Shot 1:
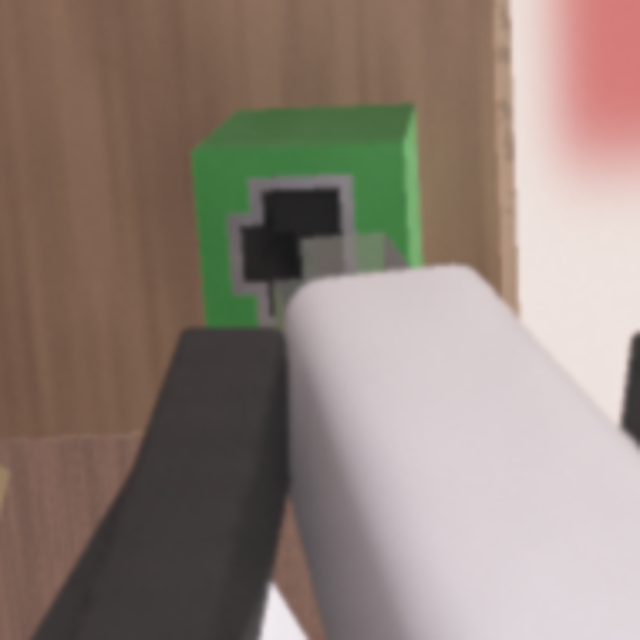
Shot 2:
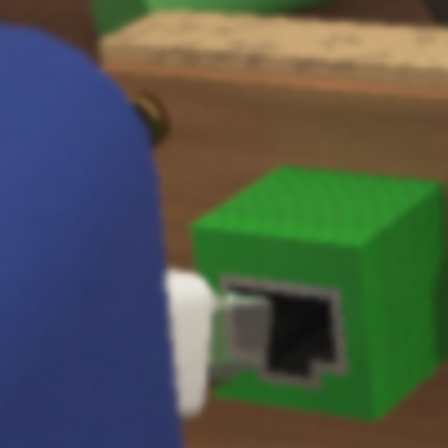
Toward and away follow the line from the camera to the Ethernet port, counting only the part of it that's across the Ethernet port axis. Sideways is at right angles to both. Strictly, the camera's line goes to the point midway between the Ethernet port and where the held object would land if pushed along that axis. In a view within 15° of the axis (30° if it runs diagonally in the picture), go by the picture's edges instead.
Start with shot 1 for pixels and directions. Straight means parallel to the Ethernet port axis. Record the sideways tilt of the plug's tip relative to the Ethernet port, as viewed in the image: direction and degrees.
Left, 16.9°
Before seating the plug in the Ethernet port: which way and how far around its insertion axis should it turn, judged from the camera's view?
counterclockwise 3.0°
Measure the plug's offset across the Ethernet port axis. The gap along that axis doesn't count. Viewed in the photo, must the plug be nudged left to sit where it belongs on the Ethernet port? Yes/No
Yes
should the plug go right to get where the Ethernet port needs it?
no
